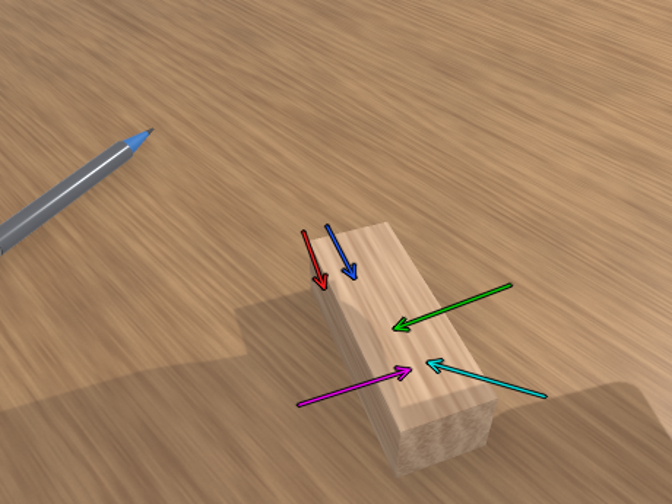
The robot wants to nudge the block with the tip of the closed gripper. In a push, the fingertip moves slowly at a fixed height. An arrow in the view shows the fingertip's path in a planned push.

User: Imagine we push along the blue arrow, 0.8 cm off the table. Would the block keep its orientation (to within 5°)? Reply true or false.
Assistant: true
